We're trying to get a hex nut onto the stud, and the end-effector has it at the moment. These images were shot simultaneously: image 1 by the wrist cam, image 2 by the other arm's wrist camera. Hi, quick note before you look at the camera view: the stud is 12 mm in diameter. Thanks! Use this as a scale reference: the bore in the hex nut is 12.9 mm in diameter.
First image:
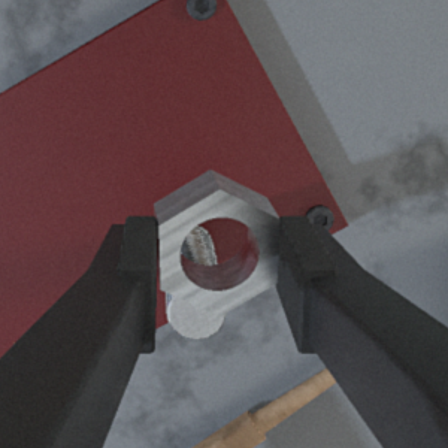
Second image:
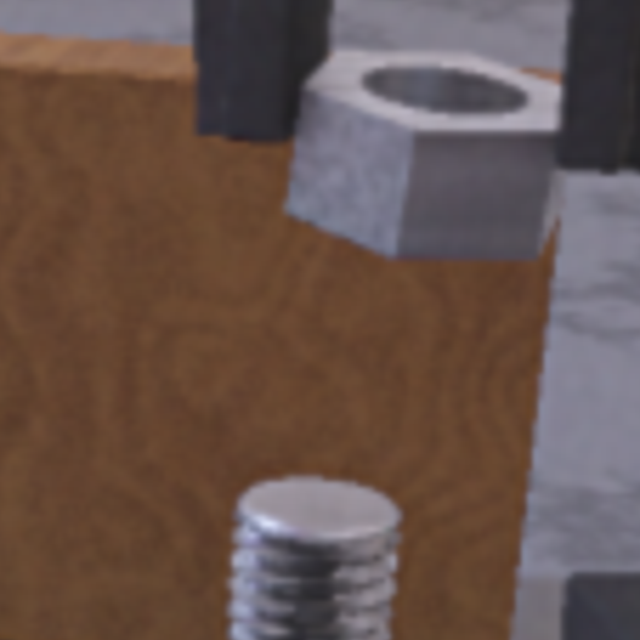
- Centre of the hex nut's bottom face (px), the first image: [210, 230]
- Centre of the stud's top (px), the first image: [197, 313]
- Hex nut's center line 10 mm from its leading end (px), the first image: [219, 254]
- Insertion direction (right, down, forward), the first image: [-0.02, -0.26, 0.96]
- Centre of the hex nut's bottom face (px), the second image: [423, 217]
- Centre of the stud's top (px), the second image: [319, 504]
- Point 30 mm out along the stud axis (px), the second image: [355, 92]
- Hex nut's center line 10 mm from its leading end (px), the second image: [443, 92]
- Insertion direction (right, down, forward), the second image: [-0.02, 0.94, 0.35]
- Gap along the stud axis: 16.6 mm
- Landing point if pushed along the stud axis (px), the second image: [403, 420]
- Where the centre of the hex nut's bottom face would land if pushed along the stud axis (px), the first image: [204, 203]
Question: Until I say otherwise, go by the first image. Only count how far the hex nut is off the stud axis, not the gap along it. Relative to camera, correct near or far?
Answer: Far
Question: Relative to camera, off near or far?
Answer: Near
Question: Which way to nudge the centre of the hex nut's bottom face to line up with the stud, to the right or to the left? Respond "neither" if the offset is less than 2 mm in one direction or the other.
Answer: Left
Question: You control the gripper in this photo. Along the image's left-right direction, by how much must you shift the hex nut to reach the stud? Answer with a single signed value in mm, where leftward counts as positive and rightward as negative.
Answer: +4.9 mm
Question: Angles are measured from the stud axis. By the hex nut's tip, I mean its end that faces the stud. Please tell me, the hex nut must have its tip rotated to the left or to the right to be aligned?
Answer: To the right.
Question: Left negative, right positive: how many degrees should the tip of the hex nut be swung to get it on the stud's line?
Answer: 4°
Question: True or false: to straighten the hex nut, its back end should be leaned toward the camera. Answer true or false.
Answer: true
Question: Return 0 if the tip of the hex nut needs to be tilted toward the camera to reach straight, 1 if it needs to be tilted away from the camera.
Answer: 1
